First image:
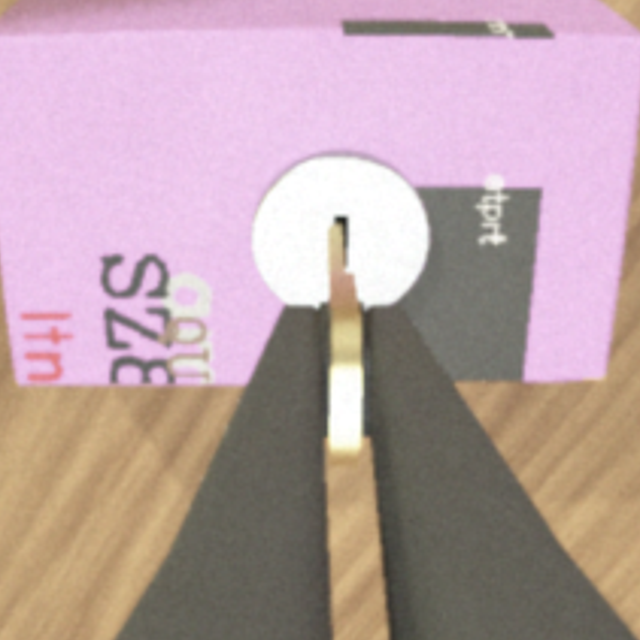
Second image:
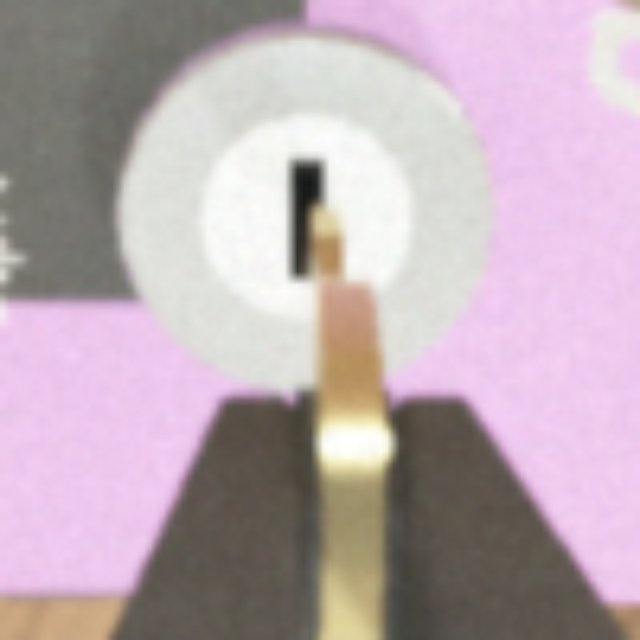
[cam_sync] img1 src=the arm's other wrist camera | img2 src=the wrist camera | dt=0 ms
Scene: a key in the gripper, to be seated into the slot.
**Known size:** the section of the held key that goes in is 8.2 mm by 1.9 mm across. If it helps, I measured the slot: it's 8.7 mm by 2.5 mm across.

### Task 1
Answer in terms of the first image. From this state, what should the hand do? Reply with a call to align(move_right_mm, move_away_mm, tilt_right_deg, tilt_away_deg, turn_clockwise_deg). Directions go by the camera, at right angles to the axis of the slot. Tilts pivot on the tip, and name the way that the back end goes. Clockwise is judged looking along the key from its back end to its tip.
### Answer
align(1.2, 0.6, 0, 4, 0)
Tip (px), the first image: [333, 245]
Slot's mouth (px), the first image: [340, 241]
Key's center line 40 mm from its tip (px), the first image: [342, 370]
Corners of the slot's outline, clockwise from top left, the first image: [332, 214], [350, 214], [349, 269], [331, 269]
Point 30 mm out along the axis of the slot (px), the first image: [352, 340]
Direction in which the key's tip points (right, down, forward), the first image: [0.00, -0.41, 0.91]
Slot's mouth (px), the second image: [307, 218]
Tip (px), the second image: [325, 235]
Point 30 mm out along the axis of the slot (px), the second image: [309, 361]
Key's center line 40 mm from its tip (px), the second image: [346, 491]
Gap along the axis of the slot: 2 mm
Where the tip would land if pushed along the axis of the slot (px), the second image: [325, 225]
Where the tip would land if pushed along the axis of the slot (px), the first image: [332, 238]

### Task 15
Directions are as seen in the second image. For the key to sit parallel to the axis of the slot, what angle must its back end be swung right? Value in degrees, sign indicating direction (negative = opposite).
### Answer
-1

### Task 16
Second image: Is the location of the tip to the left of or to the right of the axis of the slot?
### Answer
Right
